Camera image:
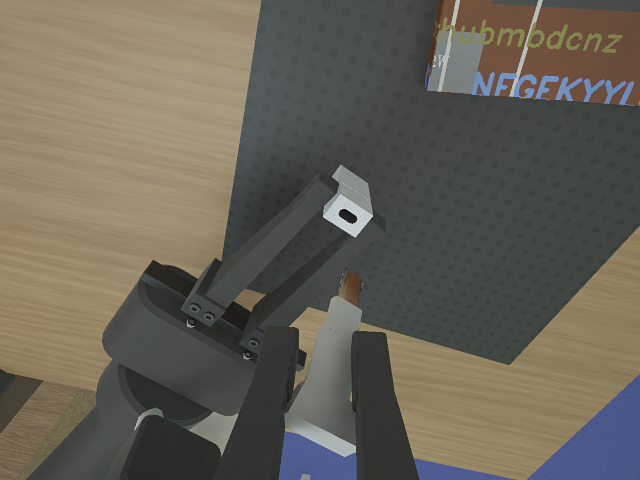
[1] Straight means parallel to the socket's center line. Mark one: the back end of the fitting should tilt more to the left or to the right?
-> right
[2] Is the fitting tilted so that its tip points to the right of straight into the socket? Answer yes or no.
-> yes
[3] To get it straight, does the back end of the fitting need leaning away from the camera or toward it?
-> Toward the camera
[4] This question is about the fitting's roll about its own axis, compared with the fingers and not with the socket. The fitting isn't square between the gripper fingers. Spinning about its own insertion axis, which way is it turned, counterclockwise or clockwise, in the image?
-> clockwise
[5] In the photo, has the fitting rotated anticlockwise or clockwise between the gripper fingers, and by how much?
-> It has rotated 30° clockwise between the fingers.
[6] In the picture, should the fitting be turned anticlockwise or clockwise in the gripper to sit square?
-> anticlockwise
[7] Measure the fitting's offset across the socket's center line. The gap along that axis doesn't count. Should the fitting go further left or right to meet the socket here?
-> left
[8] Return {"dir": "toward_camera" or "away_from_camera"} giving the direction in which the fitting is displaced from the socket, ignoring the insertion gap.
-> {"dir": "away_from_camera"}
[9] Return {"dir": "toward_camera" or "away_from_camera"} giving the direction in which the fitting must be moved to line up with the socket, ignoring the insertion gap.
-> {"dir": "toward_camera"}
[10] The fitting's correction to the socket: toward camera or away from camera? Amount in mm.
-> Toward camera, 9.4 mm.
